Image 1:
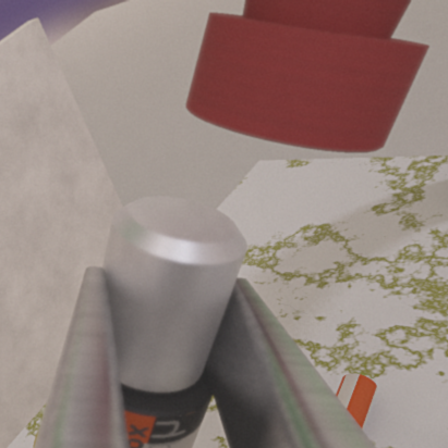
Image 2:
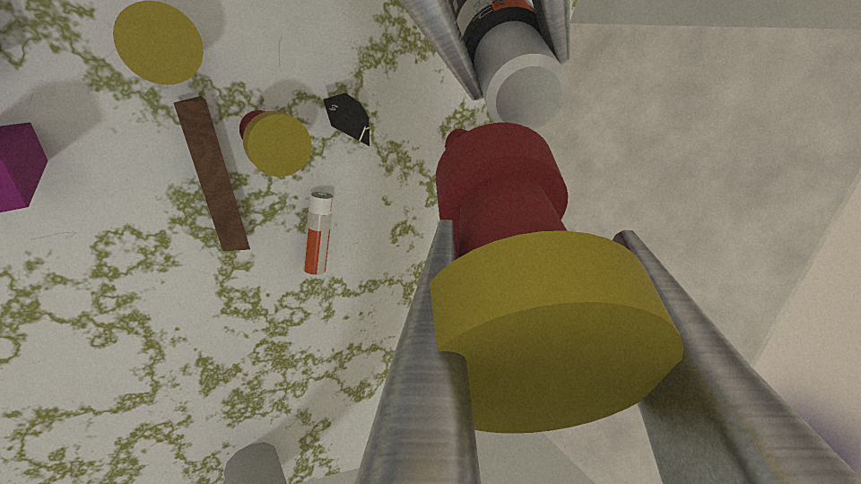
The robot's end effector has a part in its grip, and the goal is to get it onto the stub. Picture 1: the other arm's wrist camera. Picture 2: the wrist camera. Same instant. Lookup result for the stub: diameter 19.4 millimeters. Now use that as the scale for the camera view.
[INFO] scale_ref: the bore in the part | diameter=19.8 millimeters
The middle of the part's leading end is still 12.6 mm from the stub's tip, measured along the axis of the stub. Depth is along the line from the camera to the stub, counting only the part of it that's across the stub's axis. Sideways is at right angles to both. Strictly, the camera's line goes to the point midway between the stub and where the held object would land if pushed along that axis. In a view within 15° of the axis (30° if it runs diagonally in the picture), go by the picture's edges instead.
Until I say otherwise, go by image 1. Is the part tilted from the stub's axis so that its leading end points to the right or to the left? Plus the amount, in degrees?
0°

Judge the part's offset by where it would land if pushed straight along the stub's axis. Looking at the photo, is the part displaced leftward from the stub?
No

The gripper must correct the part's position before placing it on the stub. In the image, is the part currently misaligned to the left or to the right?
To the right

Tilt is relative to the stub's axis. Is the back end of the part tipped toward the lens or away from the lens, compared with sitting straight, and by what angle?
Away from the lens, 2°

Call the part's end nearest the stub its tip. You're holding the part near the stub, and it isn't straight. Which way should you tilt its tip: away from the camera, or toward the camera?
away

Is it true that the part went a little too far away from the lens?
Yes

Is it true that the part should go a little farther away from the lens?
No
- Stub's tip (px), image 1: (182, 217)
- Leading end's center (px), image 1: (279, 124)
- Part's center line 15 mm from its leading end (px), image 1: (320, 7)
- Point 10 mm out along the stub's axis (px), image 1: (201, 149)
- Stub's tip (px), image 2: (528, 98)
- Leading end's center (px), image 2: (494, 174)
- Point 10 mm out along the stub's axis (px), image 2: (538, 119)
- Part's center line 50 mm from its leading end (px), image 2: (544, 371)
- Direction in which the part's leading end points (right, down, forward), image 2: [-0.05, -0.71, 0.70]
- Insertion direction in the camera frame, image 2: [-0.05, -0.68, 0.73]
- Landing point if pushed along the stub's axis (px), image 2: (486, 145)
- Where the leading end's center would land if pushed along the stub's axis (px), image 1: (251, 204)
